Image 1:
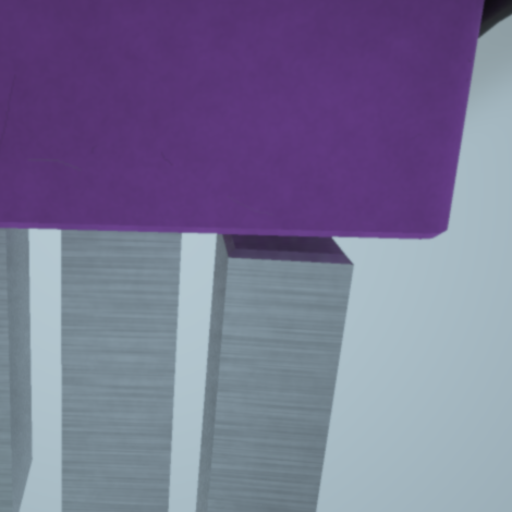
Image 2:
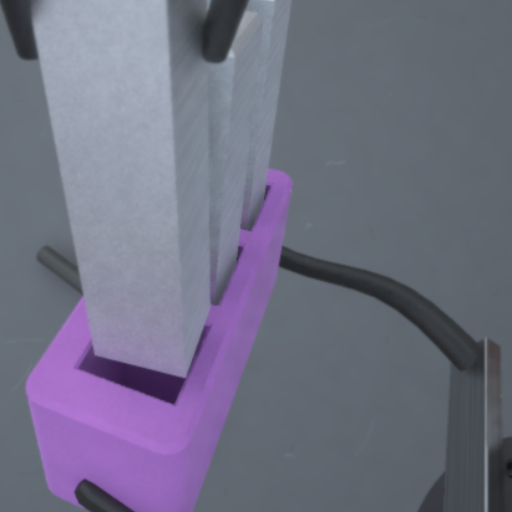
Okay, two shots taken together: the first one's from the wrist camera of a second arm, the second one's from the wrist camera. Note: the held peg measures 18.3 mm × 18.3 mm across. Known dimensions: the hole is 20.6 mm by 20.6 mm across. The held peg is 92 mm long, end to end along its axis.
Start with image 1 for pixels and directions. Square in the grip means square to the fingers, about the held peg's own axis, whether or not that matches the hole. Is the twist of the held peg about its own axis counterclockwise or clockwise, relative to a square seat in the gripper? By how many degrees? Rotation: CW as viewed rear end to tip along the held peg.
clockwise, 20°
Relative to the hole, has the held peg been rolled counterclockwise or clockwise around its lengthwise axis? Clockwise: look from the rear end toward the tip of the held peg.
counterclockwise
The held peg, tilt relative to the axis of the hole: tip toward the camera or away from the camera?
toward
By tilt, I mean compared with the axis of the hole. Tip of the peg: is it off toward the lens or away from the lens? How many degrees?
Toward the lens, 3°
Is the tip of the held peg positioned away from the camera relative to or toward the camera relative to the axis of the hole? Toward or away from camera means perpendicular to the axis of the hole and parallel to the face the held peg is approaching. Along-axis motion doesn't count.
toward
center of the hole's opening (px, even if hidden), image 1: [282, 210]
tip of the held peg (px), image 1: [279, 232]
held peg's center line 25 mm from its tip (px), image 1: [264, 364]
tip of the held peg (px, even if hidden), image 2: [154, 334]
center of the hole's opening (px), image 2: [145, 344]
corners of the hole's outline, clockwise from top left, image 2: [120, 296], [209, 324], [174, 402], [77, 366]
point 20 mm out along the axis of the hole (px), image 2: [143, 276]
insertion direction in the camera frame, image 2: [0.04, 0.78, 0.62]
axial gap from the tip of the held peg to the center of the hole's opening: 3.3 mm
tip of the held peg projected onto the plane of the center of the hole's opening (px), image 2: [154, 344]
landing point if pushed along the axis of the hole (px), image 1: [280, 213]
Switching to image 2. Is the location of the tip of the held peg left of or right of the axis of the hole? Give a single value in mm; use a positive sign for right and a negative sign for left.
1.9
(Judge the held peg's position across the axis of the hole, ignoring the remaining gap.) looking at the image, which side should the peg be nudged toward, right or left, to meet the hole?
left
